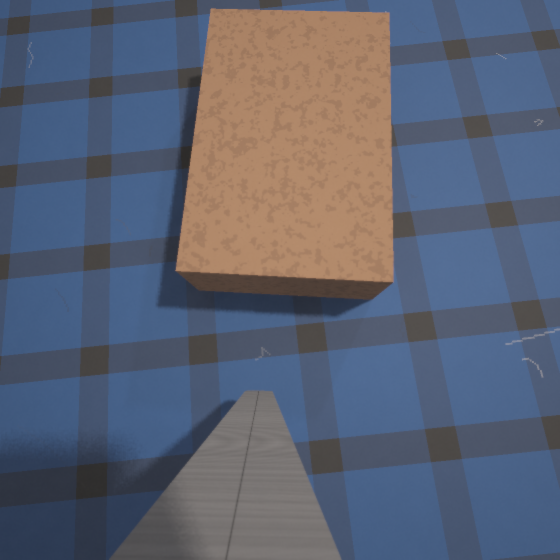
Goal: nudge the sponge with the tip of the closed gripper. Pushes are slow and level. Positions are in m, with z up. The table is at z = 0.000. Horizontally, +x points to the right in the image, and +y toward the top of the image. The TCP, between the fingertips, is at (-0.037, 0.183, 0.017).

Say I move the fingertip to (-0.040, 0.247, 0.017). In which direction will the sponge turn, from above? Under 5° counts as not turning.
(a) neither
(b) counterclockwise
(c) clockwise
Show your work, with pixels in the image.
The push goes from (259, 397) to (252, 219).
In the image, it goes mostly up.
The center of mass is at (291, 154).
The push's line passes left of the center of mass.
Pushing up, left of the center of mass, turns it clockwise.
Answer: c
